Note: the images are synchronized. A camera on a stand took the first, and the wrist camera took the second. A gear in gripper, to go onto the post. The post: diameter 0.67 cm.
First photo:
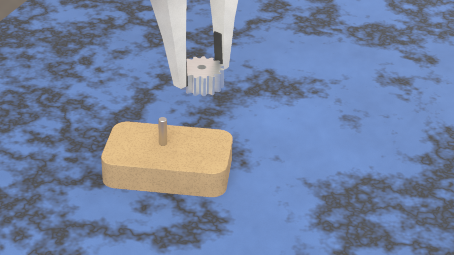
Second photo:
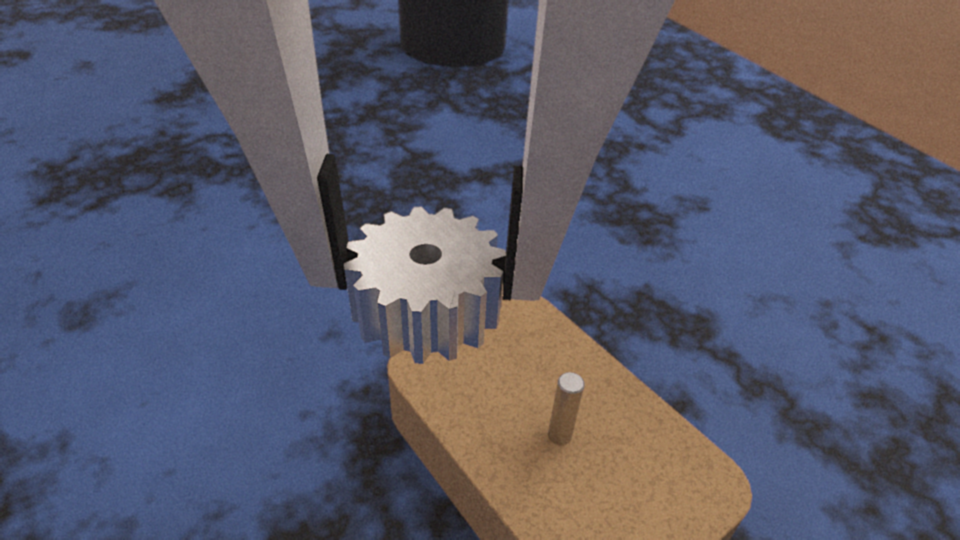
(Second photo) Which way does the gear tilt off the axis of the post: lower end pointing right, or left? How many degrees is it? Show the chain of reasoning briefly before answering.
Lower end at (427, 306)
10 mm back along its center line: (426, 274)
If it were straight, that would be at (426, 274)
The difference has a component of 0.2 px left
At about 4.4 px/mm, that's 0.2 / 4.4 = 0.0 mm
Its top leans asin(0.0 / 10) = 0° that way
So: 0 degrees
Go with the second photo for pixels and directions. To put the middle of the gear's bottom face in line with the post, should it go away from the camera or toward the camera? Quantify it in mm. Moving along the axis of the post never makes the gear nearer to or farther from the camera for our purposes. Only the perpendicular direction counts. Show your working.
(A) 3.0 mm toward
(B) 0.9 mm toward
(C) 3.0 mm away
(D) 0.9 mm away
The second photo: lower end at (427, 306), post at (571, 381)
The first photo: lower end at (201, 84), post at (162, 119)
Let g be the gap along the axis, d the offset away from the second photo's camera, and s the offset to the right in the second photo
s ≈ -36.7 mm
In the second photo it looks 9.2 mm out along the axis: 0.64 g + 0.76 d + 0.14 s = 9.2
In the first photo it looks 26.7 mm out along the axis: 0.84 g - 0.43 d - 0.33 s = 26.7
Solving: g = 18.9 mm, d = 3.0 mm
So: A
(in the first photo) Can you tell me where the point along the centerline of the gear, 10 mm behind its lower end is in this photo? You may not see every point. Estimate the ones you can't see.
(201, 73)
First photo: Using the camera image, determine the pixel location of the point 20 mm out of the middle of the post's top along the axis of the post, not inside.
(162, 97)
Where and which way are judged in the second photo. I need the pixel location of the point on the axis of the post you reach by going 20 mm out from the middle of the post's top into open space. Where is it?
(583, 326)
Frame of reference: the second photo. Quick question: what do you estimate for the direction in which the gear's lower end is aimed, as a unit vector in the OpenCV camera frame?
[-0.04, 0.75, 0.66]
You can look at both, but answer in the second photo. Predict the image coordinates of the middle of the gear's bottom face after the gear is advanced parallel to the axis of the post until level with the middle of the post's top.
(428, 358)
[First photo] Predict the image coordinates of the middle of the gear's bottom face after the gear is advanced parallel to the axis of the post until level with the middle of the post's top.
(201, 105)
